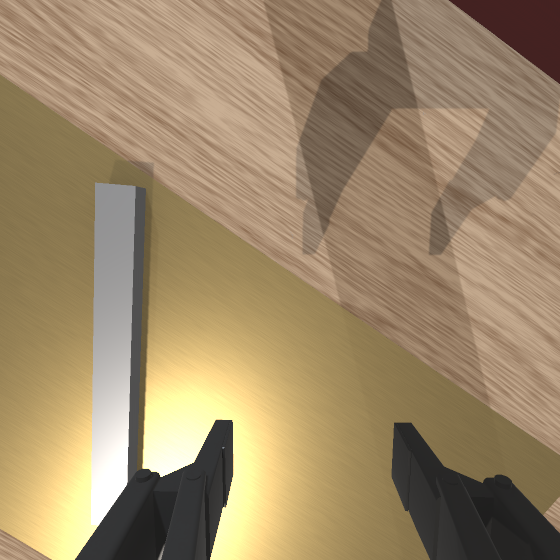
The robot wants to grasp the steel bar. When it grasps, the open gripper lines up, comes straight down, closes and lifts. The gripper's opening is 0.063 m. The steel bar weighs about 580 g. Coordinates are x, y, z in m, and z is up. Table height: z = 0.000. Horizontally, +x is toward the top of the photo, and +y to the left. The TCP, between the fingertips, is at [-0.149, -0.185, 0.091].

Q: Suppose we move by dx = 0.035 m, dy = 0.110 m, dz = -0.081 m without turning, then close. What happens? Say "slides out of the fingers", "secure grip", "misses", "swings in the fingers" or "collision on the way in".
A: secure grip
